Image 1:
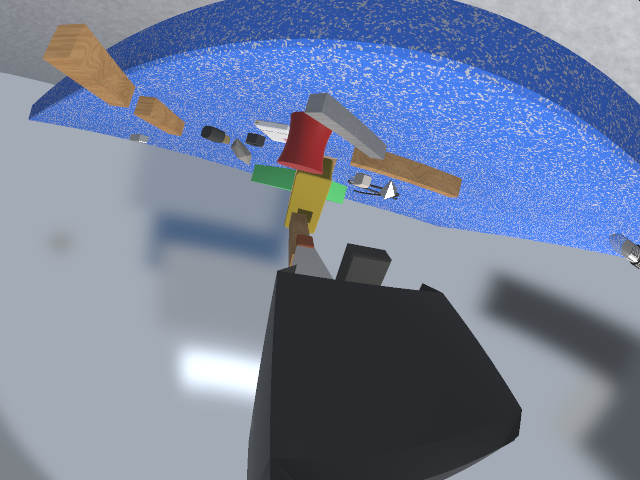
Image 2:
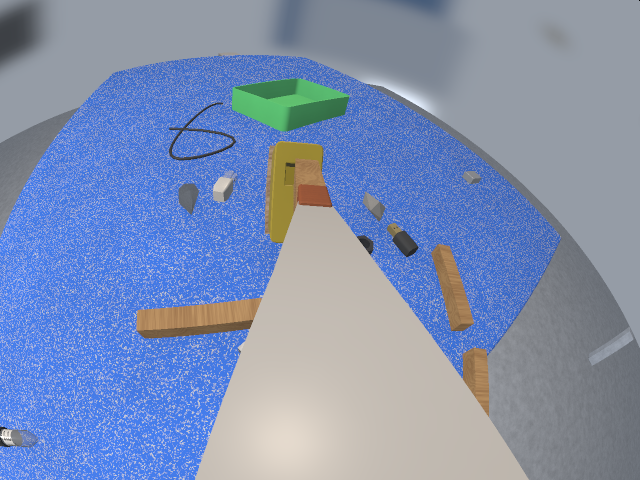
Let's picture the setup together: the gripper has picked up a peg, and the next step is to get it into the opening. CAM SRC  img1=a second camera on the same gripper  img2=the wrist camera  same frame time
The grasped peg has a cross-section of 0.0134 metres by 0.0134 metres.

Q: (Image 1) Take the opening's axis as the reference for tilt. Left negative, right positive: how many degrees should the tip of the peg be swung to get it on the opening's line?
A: 7°

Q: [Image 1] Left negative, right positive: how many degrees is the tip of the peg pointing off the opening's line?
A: -7°

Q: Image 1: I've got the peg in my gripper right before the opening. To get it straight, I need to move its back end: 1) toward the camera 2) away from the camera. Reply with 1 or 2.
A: 2

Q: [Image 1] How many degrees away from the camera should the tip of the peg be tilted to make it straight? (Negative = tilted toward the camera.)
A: -20°

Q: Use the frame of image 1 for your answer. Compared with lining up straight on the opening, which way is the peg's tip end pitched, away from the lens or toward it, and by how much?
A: Away from the lens, 20°

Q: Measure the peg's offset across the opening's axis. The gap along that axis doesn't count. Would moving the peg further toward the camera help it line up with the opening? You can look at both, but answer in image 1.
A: Yes

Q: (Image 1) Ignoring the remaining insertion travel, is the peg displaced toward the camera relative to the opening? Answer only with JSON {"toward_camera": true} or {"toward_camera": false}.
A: {"toward_camera": false}

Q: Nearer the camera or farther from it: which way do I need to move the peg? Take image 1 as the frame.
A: Nearer the camera.

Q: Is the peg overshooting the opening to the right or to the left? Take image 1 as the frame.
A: left
